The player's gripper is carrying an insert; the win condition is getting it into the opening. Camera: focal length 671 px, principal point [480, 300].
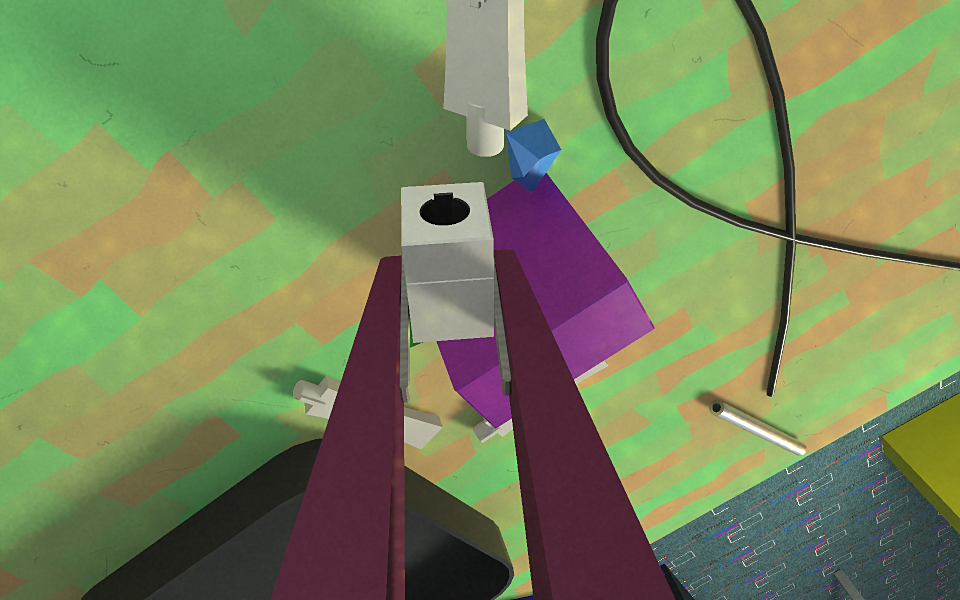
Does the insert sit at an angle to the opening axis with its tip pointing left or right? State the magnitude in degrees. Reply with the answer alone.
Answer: 0°
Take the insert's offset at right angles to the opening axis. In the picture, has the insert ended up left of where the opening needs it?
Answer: No
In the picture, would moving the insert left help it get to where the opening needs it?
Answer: Yes
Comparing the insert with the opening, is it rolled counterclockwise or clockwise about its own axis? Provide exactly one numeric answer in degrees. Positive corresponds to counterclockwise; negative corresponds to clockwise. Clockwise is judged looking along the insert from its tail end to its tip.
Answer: -38
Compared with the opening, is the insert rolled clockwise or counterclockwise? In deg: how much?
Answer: clockwise, 38°
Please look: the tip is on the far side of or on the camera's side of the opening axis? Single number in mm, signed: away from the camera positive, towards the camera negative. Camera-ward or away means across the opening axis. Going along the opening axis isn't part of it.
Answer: 20.9
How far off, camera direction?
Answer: 20.9 mm too far from the camera.
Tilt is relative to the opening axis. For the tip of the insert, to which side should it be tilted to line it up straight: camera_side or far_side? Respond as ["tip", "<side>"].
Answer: ["tip", "camera_side"]
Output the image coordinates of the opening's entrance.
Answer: [444, 210]
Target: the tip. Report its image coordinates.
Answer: [485, 146]
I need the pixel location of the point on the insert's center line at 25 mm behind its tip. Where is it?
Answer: [485, 24]
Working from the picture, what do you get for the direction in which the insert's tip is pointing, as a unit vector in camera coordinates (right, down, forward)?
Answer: [0.01, 0.71, 0.71]
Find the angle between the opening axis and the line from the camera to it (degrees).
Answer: 55°
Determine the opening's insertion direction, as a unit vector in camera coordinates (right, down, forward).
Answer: [0.02, 0.74, 0.67]
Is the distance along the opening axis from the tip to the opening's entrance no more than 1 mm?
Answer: yes
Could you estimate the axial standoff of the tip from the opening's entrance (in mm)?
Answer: 0.8 mm
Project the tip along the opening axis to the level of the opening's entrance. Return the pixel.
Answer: [485, 150]
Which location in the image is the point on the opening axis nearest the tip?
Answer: [444, 207]
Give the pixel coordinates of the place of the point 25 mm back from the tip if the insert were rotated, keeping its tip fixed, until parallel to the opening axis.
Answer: [483, 21]
